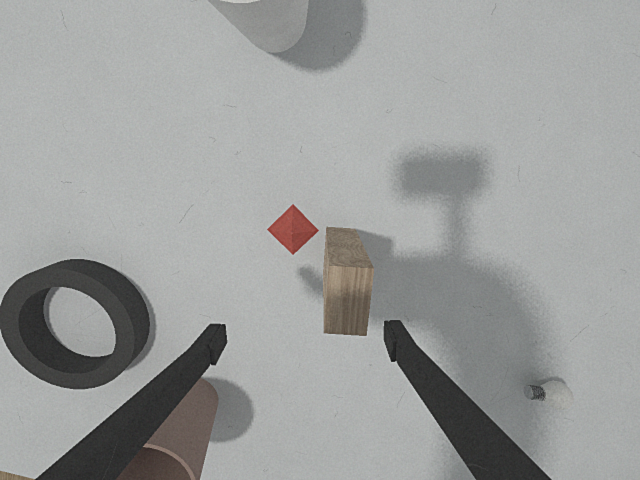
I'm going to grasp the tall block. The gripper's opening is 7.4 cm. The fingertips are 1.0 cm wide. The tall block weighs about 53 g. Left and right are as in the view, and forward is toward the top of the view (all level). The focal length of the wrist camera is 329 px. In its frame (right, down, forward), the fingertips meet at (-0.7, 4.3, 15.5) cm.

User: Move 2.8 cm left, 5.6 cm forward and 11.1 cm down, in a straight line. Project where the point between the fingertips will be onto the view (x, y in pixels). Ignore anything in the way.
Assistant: (275, 189)

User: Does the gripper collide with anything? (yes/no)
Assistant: yes

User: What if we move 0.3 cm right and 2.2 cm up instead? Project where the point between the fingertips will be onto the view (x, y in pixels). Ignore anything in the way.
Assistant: (308, 359)

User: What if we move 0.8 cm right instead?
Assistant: (321, 331)
